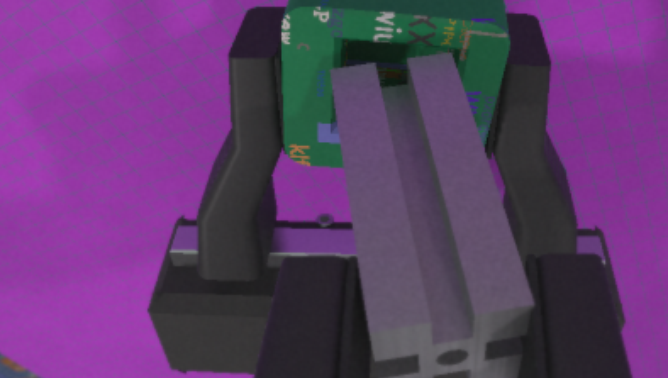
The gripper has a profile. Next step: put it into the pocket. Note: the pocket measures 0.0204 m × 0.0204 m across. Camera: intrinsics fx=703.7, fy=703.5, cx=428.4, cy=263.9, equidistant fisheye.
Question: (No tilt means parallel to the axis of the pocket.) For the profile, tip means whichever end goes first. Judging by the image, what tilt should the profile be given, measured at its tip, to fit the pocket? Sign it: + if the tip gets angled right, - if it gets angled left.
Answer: 11°
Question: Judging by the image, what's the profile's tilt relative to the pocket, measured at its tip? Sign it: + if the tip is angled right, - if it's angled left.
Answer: -11°
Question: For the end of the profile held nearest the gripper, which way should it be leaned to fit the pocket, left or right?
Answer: left
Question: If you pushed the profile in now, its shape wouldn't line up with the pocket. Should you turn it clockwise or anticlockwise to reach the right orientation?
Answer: Turn it clockwise.
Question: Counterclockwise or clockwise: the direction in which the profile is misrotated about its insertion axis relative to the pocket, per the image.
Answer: counterclockwise
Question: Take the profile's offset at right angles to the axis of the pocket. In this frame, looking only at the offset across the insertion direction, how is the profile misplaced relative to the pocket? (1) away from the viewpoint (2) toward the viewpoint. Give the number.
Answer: 2
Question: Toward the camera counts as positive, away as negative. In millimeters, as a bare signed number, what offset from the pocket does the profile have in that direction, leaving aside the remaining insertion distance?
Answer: 1.1
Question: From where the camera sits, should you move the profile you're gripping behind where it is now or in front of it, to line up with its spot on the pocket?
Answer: Behind
